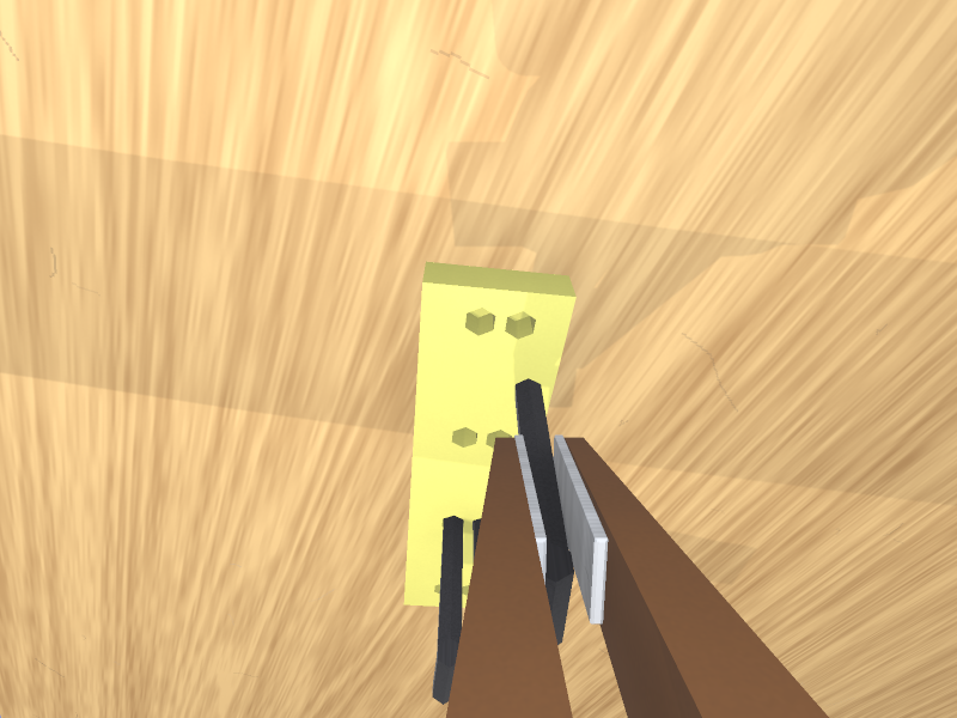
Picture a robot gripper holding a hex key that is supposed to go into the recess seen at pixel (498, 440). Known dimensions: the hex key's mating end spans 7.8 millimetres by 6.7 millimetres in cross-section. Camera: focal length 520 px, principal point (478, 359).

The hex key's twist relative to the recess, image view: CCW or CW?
CCW
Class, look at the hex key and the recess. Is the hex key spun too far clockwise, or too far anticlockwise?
anticlockwise
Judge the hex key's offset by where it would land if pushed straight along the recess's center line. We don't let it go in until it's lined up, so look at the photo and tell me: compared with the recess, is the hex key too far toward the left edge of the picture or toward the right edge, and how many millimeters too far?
Toward the right edge, 9.6 mm
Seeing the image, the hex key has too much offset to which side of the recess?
The right
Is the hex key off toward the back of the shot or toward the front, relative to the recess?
Toward the front
